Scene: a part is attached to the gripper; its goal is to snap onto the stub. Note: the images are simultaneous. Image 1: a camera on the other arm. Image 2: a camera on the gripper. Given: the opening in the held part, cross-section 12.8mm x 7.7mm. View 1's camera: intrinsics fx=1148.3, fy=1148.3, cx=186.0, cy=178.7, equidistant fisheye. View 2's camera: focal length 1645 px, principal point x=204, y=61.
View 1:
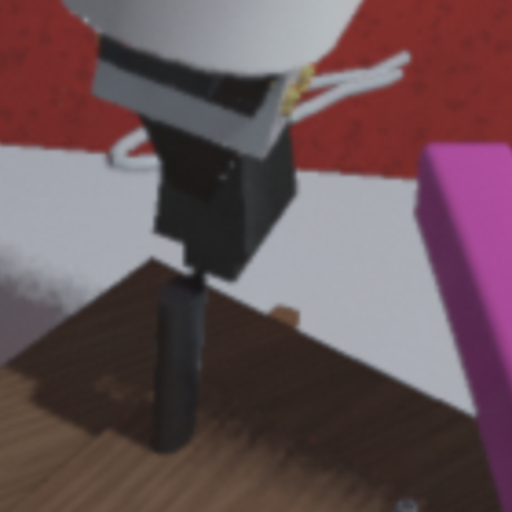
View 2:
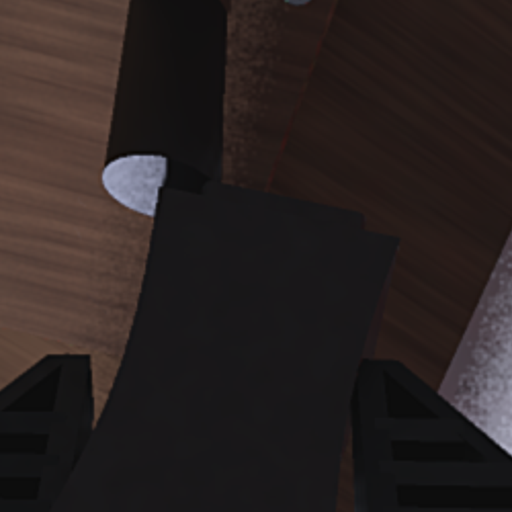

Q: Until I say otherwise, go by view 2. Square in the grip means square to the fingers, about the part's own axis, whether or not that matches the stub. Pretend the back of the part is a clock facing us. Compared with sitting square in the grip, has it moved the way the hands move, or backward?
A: It has moved the way the hands move, 7.9°.
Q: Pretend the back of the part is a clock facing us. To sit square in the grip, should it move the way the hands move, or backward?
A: It should move backward, 7.9°.
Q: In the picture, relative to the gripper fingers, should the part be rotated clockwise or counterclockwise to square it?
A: It should be rotated counterclockwise.
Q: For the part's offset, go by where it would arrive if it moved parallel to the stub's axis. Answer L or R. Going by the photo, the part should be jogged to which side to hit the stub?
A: L
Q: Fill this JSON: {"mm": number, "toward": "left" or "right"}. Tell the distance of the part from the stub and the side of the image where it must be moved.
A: {"mm": 11.9, "toward": "left"}
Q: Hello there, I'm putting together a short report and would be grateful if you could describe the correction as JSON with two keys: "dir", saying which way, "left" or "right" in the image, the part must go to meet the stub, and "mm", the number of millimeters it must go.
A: {"dir": "left", "mm": 11.9}
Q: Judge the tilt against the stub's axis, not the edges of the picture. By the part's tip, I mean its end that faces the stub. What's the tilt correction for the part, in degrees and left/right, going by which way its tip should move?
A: 8.7° left
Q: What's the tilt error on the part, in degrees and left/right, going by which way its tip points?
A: 8.7° right
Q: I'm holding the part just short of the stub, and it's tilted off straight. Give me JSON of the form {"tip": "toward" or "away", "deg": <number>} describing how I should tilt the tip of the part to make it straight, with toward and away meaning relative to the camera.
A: {"tip": "toward", "deg": 1.7}
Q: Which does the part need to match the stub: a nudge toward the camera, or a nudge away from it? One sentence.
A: It needs a nudge toward the camera.
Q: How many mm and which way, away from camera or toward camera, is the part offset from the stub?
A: 4.3 mm away from the camera.
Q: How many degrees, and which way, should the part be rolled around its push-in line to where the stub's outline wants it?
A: 8.4° clockwise.
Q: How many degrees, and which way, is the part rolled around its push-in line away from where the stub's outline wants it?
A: 8.4° counterclockwise.
